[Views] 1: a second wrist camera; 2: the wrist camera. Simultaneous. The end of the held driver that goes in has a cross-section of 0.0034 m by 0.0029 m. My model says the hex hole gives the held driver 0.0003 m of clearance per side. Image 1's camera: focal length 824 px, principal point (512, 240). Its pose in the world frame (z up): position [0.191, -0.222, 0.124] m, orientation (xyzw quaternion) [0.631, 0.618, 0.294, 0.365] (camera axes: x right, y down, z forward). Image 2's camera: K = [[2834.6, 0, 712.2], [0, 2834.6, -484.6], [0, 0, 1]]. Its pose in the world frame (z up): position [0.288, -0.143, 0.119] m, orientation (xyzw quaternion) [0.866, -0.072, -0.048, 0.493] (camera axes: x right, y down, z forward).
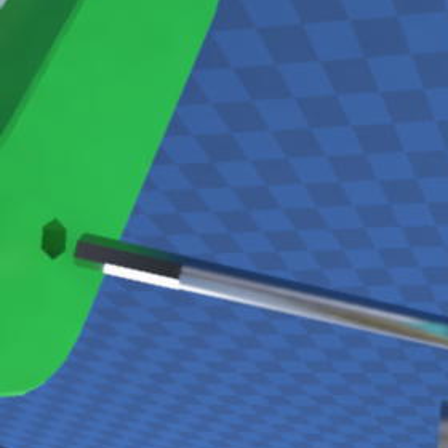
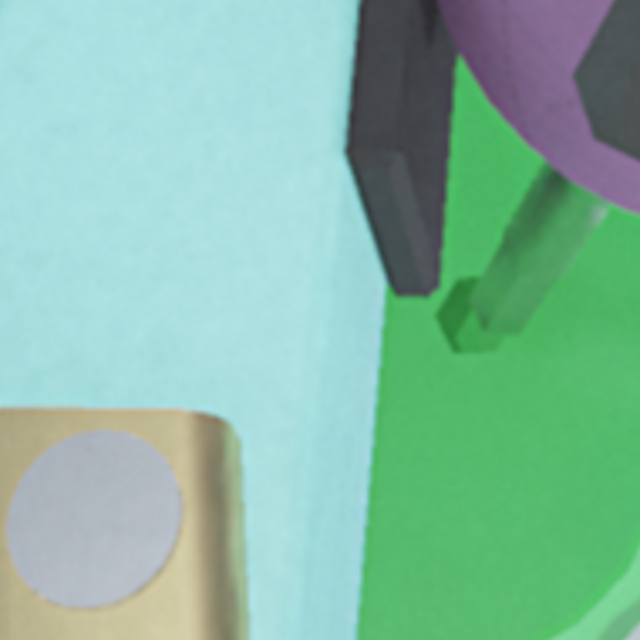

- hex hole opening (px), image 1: (54, 238)
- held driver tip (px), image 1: (78, 248)
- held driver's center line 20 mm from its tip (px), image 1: (282, 295)
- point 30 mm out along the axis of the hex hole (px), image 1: (355, 248)
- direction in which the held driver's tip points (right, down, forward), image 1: [-0.94, -0.24, -0.23]
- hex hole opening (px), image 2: (476, 314)
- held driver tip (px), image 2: (502, 303)
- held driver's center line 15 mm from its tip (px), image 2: (560, 210)
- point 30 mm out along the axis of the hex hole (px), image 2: (289, 109)
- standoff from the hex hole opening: 2 mm
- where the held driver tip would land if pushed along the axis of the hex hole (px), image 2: (510, 312)
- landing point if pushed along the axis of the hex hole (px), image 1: (63, 248)

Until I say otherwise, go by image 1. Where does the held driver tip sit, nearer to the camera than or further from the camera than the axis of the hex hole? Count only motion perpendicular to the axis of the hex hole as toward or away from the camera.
further

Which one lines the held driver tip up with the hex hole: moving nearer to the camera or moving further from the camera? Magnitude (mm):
1 mm nearer

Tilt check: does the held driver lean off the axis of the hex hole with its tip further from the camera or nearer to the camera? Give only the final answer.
nearer

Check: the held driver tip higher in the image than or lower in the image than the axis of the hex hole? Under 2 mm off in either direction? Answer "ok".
ok

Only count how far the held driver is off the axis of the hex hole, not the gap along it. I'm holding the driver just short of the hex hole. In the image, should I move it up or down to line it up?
up

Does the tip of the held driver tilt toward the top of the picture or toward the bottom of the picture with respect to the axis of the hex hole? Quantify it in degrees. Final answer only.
12° up

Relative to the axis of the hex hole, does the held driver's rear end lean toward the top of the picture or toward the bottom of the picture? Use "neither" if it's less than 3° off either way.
down
